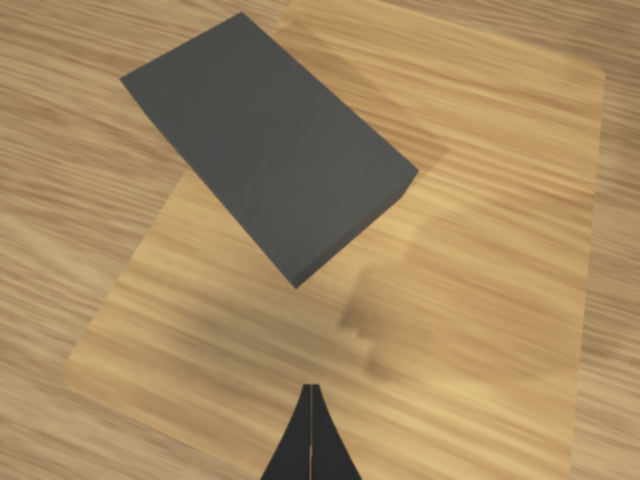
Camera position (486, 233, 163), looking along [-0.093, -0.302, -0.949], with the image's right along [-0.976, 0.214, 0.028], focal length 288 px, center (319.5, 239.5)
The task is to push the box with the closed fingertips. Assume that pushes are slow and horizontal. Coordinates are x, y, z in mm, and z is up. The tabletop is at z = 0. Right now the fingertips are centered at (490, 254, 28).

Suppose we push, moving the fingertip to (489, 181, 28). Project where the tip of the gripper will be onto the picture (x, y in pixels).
(284, 230)

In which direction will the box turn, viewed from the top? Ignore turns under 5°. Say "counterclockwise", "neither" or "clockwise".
neither

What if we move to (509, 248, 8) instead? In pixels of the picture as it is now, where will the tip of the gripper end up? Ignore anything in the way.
(271, 379)
